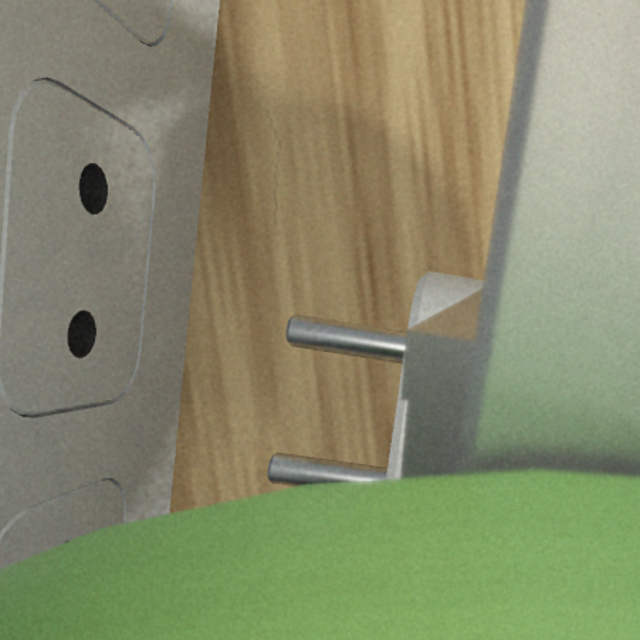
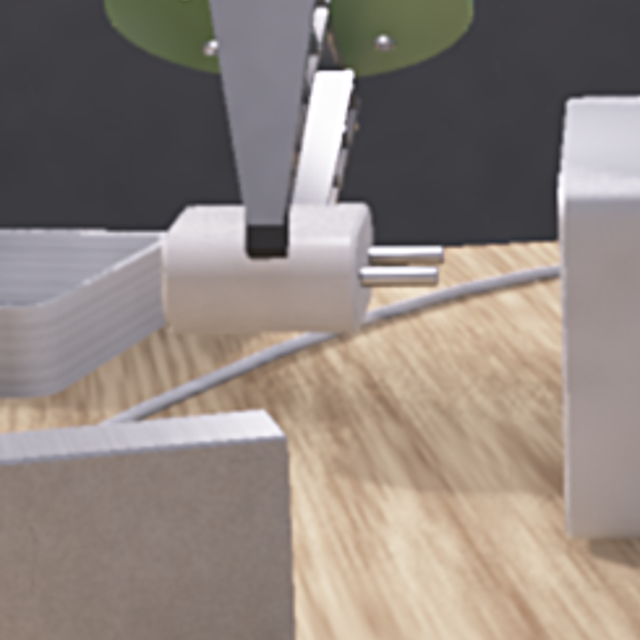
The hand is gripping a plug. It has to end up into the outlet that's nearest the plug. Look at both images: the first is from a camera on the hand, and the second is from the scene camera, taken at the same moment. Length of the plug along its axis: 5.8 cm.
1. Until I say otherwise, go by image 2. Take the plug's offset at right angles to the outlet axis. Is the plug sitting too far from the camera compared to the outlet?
Yes
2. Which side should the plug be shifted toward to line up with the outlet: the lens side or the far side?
the lens side
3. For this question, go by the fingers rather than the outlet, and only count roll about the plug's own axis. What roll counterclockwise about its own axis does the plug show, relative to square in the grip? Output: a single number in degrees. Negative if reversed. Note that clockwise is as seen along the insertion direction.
-31
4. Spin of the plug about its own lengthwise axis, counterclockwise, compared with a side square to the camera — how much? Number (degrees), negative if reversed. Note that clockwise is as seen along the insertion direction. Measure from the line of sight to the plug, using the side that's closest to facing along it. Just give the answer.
-14
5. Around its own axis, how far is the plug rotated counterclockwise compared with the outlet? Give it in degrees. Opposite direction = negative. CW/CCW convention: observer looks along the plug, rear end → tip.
-3
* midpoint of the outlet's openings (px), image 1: [88, 262]
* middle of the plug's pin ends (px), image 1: [280, 399]
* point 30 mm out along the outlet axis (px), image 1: [318, 300]
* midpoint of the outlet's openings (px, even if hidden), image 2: [566, 283]
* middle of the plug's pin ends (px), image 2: [441, 265]
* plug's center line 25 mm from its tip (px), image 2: [326, 267]
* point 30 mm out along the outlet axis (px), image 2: [422, 285]
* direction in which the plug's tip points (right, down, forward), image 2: [0.99, -0.02, -0.13]
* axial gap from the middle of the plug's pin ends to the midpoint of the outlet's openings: 26.9 mm
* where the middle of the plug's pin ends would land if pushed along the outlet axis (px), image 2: [567, 263]
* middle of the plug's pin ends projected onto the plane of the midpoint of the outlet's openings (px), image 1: [72, 368]
